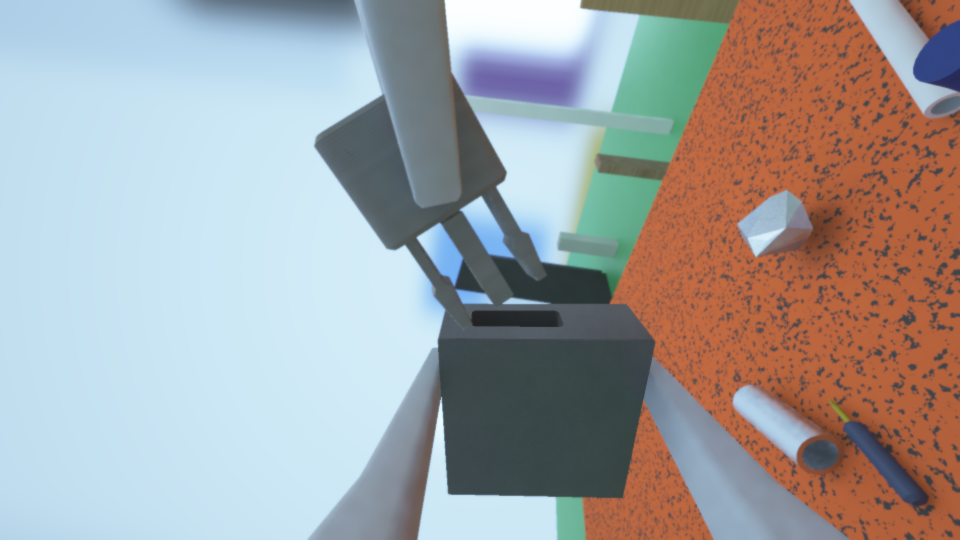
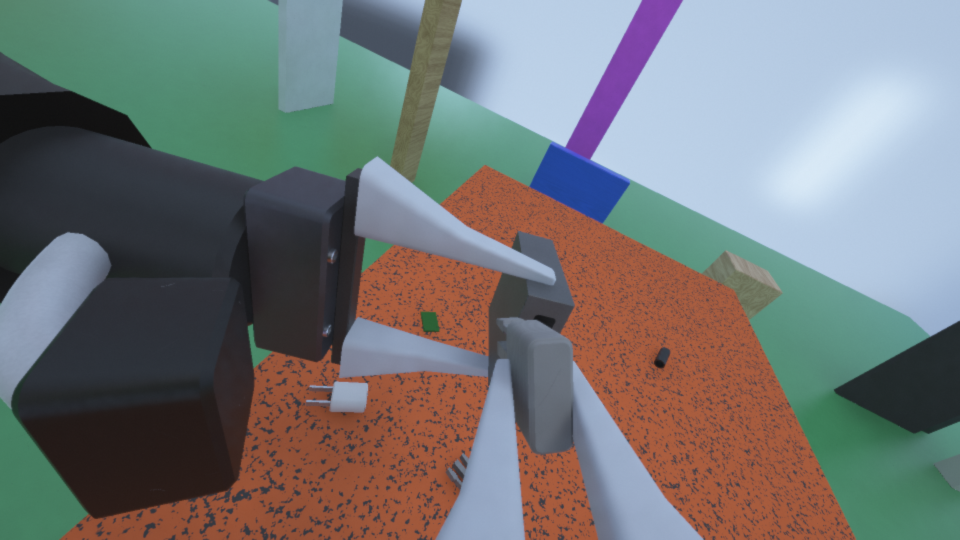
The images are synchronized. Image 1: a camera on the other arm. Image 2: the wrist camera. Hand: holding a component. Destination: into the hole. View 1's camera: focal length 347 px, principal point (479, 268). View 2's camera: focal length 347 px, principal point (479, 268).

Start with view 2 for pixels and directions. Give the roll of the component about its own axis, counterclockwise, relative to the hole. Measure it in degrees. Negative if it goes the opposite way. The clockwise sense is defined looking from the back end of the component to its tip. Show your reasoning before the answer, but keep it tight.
Across its tip, its midline runs from (497, 347) to (518, 346)
Matched to the hole, that would run from (497, 344) to (517, 348)
So it's rolled about 15° counterclockwise
Answer: 15

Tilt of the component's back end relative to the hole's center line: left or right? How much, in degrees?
14 degrees right

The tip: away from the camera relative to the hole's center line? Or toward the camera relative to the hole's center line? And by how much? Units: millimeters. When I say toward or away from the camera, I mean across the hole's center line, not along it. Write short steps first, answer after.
View 2: tip at (507, 346), hole at (535, 338)
View 1: tip at (501, 297), hole at (516, 318)
Let g be the gap along the axis, d the offset away from view 2's camera, and s the offset to the right in view 2
s ≈ -9.7 mm
In view 2 it looks 1.3 mm out along the axis: 0.68 g + 0.73 d + 0.04 s = 1.3
In view 1 it looks -3.1 mm across the axis (right is positive): 0.87 d - 0.49 s = -3.1
Solving: g = 12.2 mm, d = -9.0 mm
Answer: 9.0 mm toward

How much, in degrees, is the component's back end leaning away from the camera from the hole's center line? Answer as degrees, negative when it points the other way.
-27

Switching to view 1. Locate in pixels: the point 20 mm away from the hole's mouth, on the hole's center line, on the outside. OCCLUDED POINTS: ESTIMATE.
(518, 239)

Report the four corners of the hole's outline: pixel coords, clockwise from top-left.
(472, 310), (558, 310), (564, 326), (470, 326)

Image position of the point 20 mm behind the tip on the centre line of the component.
(446, 210)

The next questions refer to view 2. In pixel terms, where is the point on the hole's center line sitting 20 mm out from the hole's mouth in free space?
(542, 382)

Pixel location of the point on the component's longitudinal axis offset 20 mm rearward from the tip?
(525, 366)

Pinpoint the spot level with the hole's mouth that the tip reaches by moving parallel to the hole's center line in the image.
(506, 322)

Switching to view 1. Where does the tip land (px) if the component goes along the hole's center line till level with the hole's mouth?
(500, 348)
